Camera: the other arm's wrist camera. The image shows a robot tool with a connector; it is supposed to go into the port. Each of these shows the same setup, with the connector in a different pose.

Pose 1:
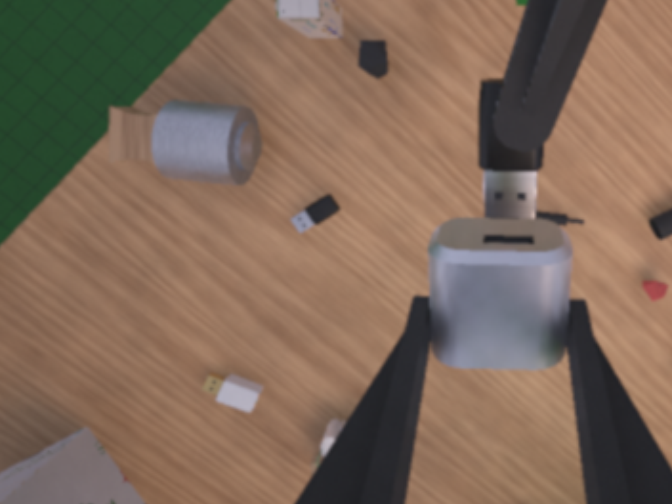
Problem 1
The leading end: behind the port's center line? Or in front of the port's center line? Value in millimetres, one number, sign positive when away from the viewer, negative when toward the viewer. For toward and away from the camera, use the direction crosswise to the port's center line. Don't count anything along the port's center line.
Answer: 0.0

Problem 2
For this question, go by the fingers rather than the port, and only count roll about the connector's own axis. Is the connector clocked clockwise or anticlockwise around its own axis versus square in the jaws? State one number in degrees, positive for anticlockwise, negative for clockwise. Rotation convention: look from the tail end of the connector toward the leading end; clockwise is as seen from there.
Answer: 0

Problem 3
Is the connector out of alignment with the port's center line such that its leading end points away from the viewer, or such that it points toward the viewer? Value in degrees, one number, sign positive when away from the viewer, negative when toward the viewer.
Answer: 0

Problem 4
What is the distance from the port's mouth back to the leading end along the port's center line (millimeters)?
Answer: 6.4

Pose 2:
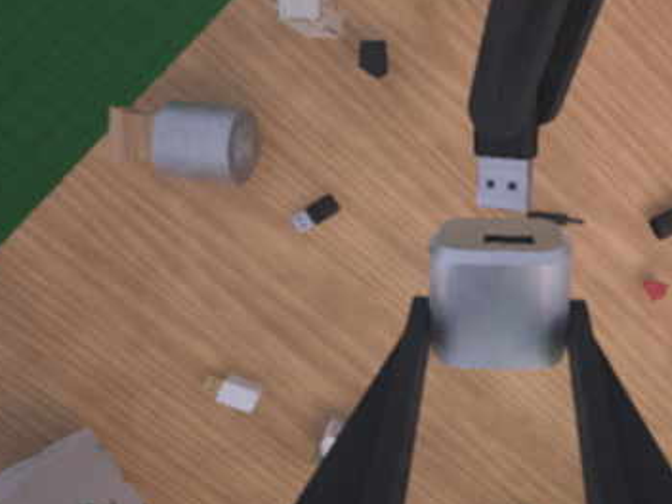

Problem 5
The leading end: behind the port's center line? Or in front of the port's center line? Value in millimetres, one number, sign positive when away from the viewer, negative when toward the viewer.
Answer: -1.1

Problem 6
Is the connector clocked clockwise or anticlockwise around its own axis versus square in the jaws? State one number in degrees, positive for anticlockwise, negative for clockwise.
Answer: 15

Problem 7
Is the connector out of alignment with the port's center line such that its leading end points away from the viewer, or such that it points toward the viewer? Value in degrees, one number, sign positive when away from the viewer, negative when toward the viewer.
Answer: -7

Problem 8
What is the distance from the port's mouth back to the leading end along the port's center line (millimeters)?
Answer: 8.9
